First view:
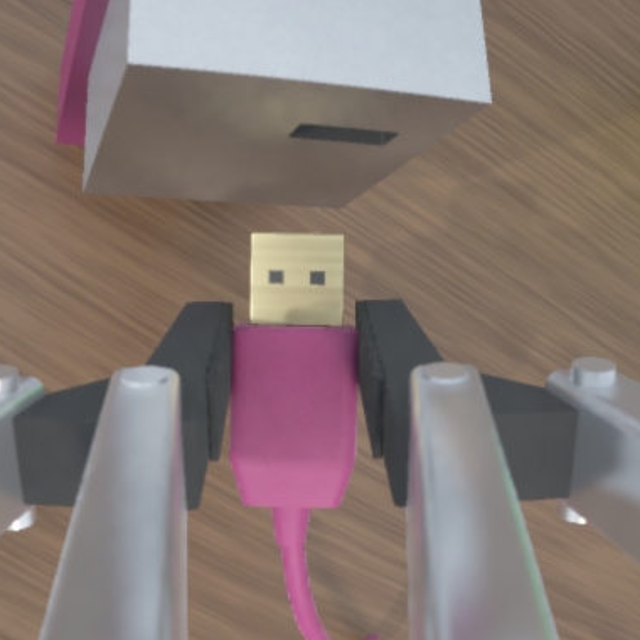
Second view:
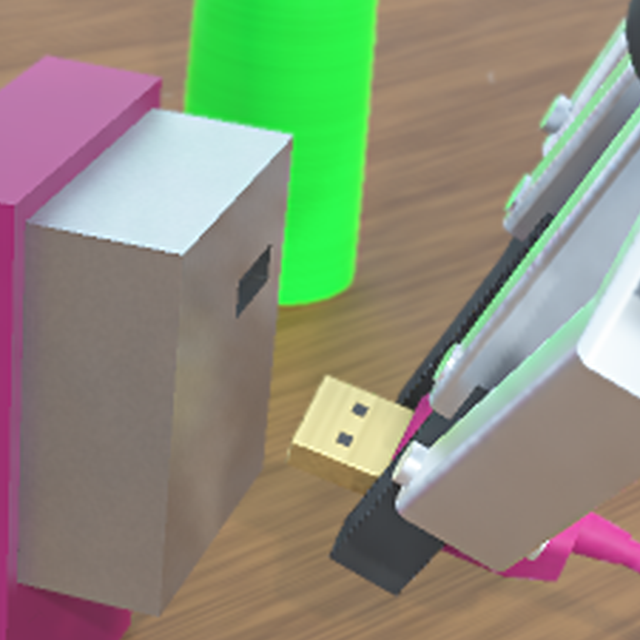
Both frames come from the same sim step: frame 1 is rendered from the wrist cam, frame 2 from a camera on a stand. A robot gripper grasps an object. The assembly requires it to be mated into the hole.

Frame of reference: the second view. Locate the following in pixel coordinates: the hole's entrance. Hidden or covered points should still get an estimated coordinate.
(253, 280)
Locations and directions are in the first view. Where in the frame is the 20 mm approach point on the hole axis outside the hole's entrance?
(351, 304)
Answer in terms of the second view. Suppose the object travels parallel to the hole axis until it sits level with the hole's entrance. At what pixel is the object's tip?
(242, 404)
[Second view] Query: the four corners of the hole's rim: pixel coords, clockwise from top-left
(271, 242), (267, 280), (235, 320), (238, 281)
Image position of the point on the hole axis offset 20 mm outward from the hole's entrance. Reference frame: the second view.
(417, 314)
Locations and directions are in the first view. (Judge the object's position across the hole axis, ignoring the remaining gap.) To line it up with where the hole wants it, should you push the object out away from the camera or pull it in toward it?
Pull in
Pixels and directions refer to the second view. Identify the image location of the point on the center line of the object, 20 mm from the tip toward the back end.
(458, 481)
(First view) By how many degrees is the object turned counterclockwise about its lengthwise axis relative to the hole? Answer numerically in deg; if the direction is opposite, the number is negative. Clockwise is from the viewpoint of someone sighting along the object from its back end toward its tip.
19
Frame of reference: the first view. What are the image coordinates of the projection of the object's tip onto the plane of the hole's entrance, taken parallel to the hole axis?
(296, 174)
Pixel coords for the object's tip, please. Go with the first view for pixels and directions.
(297, 233)
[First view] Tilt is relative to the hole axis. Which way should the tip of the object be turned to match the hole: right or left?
Left
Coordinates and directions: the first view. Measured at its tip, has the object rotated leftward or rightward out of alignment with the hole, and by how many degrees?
Rightward, 3°
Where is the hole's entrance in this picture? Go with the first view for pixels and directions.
(343, 134)
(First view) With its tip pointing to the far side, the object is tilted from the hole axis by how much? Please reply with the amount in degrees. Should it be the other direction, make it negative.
-11
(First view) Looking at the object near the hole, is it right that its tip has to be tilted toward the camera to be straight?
No
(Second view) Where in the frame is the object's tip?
(305, 418)
